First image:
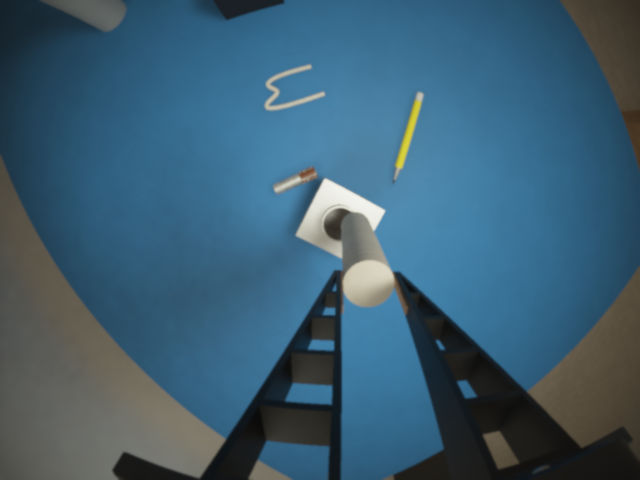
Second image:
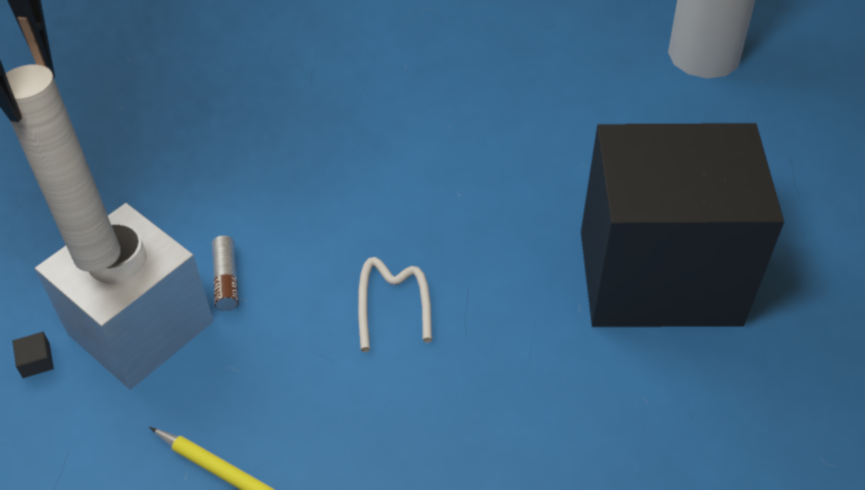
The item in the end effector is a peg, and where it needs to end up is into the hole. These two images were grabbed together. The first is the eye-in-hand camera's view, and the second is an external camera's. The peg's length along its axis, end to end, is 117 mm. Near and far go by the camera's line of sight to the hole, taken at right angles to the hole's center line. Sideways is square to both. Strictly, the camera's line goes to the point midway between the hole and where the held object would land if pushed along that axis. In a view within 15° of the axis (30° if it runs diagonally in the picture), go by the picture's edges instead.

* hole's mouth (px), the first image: (340, 224)
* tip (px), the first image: (355, 226)
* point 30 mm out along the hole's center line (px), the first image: (342, 231)
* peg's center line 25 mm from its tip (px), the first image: (357, 233)
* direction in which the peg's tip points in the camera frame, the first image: [0.06, -0.29, 0.96]
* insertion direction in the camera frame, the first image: [0.00, -0.24, 0.97]
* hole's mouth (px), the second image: (111, 245)
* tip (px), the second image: (97, 254)
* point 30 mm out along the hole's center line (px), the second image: (96, 209)
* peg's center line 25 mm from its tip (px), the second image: (83, 221)
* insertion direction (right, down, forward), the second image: [0.01, 0.64, 0.77]
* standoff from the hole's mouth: 8 mm
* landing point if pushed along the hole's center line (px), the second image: (100, 263)
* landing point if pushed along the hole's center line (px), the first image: (354, 224)
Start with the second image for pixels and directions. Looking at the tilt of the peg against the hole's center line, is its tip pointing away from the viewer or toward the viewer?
toward
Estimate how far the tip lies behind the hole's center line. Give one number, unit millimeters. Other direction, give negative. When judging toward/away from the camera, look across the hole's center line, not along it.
-10
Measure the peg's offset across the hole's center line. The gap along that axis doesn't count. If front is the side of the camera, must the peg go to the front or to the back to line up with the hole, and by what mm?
To the back, 10 mm.
